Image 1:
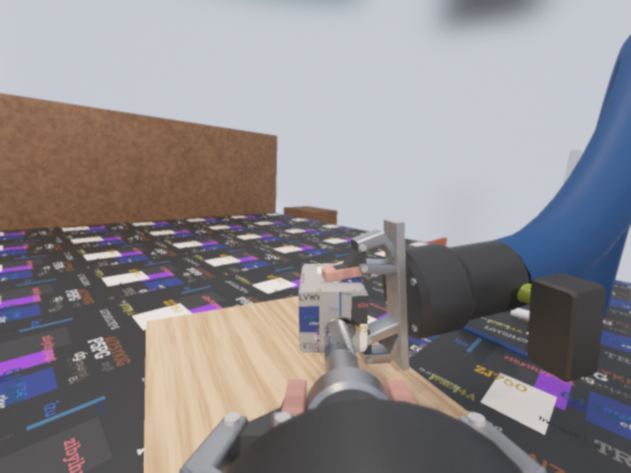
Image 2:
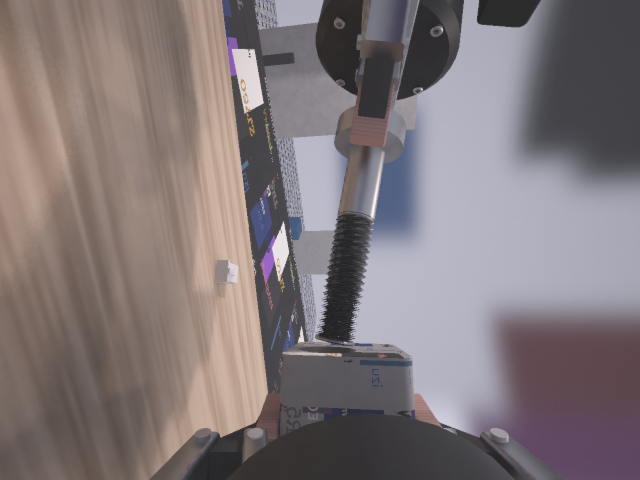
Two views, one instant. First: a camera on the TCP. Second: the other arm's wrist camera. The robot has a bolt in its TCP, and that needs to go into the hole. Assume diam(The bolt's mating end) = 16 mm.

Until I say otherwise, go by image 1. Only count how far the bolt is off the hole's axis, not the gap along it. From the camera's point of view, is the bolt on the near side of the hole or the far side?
The near side.
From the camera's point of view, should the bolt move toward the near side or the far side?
Toward the far side.
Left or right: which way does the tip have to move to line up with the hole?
Right
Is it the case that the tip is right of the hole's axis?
No
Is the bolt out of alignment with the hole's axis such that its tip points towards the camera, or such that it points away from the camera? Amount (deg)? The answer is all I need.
10 deg away
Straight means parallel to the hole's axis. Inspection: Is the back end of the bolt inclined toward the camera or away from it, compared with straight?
The back end is inclined 10° toward the camera.
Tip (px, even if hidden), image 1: [336, 330]
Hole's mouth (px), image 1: [343, 332]
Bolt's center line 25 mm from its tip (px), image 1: [338, 345]
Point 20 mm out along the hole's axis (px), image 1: [346, 349]
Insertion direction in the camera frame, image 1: [0.00, -0.19, 0.98]
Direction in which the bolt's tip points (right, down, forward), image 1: [0.02, -0.02, 1.00]
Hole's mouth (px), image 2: [327, 349]
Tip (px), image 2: [334, 342]
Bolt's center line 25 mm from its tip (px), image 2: [345, 277]
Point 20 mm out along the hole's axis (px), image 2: [328, 293]
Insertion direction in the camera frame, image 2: [-0.02, 0.97, -0.23]
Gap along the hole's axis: 2 mm
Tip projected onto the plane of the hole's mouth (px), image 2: [334, 348]
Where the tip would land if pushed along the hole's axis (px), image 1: [336, 328]
